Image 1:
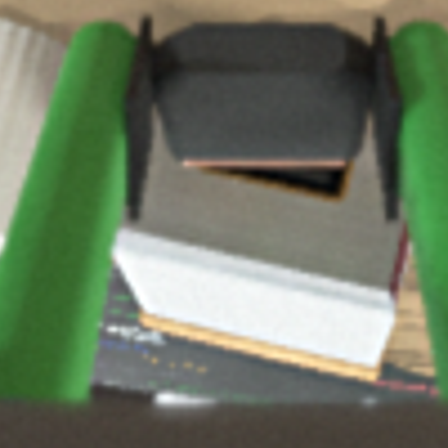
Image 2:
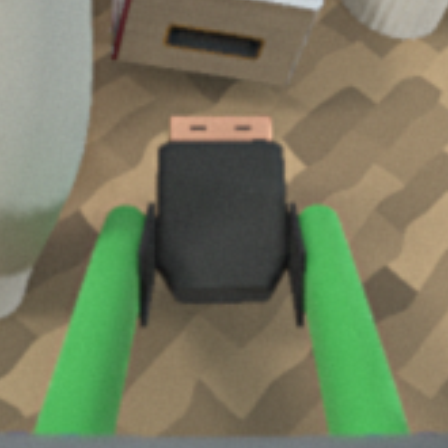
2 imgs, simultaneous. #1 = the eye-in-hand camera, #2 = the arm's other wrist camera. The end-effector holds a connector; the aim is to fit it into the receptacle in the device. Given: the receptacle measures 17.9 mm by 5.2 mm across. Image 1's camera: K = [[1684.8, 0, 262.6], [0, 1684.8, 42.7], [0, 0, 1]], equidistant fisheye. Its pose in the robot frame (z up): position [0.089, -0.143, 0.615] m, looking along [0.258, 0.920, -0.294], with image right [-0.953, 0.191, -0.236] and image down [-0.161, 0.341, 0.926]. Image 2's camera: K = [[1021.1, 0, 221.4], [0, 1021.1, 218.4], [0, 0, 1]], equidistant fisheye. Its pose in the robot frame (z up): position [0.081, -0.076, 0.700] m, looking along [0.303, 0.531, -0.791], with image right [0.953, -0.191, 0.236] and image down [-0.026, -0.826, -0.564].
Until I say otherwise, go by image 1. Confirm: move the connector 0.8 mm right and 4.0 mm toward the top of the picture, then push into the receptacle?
No. Twist the connector 14° clockwise, as seen from its rear end. Then make that move, and slide it straight in.
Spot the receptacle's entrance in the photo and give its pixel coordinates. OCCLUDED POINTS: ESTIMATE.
[274, 163]
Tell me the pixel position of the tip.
[265, 146]
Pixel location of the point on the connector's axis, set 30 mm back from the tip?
[262, 60]
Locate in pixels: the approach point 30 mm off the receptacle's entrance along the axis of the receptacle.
[272, 95]
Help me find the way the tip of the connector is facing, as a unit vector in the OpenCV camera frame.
[0.01, 0.32, 0.95]
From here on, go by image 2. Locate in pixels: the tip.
[220, 124]
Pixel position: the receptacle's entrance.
[214, 42]
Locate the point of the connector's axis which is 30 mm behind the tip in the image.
[222, 274]
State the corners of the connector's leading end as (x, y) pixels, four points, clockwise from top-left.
[169, 115], [271, 115], [270, 132], [170, 133]
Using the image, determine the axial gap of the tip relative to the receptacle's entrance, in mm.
23.9 mm
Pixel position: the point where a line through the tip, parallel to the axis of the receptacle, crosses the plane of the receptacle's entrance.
[218, 26]
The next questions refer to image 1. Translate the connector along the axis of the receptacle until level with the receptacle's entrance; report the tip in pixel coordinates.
[268, 195]
